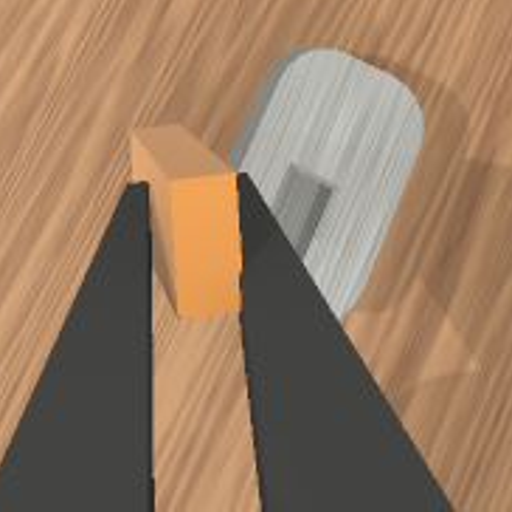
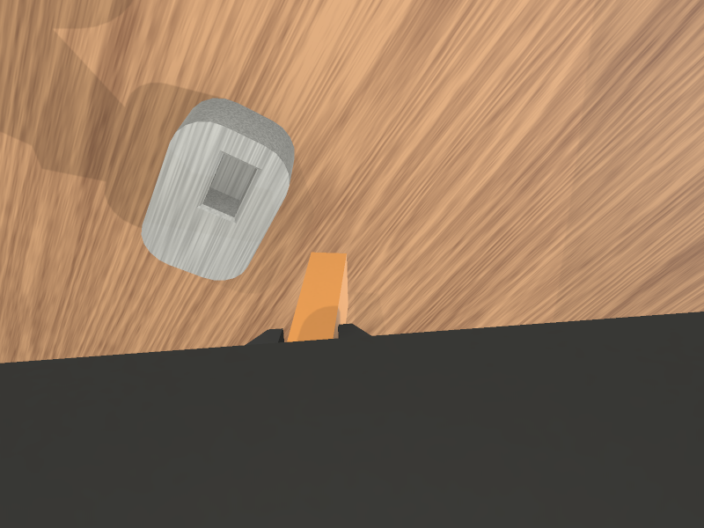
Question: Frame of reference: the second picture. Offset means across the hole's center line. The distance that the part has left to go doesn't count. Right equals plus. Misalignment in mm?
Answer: 31.3 mm

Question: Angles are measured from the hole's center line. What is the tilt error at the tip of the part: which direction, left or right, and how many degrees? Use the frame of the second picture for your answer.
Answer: Right, 6°

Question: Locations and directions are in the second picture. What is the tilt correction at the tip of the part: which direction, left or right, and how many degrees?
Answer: Left, 6°

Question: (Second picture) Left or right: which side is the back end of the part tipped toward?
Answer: Left

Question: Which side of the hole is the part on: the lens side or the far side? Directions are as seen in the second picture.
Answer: the far side

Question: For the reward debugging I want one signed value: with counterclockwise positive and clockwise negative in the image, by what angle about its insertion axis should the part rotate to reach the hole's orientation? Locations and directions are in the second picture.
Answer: -30°

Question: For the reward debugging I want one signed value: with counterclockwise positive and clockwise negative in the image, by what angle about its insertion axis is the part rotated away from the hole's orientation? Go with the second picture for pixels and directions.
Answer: 30°
